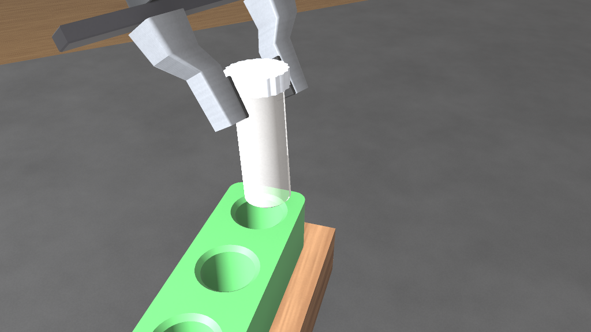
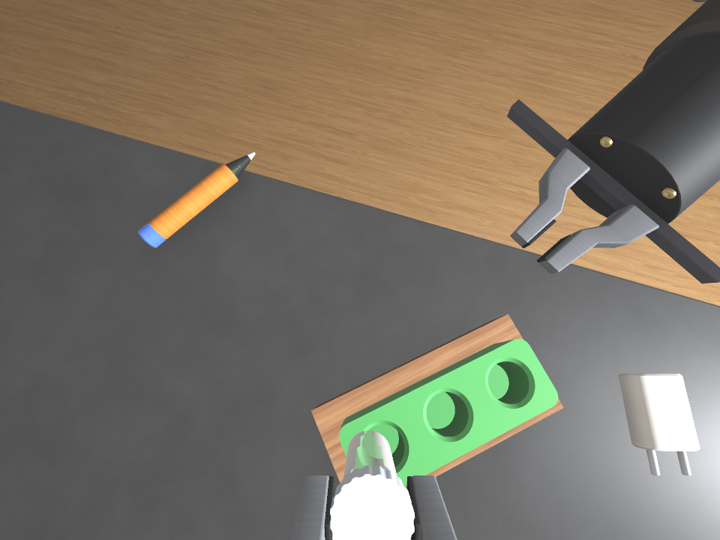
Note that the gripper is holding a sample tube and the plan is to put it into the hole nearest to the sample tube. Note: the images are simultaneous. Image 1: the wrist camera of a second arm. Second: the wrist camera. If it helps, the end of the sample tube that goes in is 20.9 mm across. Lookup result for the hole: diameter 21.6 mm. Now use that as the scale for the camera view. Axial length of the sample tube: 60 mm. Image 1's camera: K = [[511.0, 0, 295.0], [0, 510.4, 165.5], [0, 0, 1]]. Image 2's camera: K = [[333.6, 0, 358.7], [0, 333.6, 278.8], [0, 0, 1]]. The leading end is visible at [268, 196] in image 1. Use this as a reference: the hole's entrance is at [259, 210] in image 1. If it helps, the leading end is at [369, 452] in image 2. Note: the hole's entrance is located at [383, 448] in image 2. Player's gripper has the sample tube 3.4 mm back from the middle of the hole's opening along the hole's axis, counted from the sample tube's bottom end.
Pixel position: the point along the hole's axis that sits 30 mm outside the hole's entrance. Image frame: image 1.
[257, 154]
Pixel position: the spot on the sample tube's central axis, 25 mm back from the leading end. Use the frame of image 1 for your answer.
[263, 147]
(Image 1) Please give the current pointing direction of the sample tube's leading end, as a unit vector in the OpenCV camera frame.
[0.05, 0.86, 0.50]
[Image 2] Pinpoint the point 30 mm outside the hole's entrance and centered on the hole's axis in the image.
[388, 464]
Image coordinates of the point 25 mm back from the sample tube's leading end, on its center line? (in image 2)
[370, 473]
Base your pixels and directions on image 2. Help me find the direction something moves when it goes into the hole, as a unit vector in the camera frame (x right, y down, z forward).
[0.00, 0.27, 0.96]
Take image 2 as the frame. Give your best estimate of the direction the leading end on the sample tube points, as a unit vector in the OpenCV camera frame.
[0.01, 0.17, 0.99]
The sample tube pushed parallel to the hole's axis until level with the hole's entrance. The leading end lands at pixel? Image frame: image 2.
[368, 451]
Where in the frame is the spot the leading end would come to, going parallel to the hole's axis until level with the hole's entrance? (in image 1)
[268, 201]
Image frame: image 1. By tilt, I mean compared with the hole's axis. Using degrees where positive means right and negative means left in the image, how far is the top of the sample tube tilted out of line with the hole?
-3°
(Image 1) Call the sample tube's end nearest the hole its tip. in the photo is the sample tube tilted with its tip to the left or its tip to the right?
right
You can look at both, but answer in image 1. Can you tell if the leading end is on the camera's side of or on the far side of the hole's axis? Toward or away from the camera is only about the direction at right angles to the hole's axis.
Far side
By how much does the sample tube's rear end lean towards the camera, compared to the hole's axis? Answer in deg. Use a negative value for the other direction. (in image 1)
-5
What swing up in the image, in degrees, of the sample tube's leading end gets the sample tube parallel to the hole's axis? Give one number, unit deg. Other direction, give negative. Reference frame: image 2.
-6
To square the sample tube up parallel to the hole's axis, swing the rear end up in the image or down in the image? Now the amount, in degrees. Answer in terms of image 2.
6° up
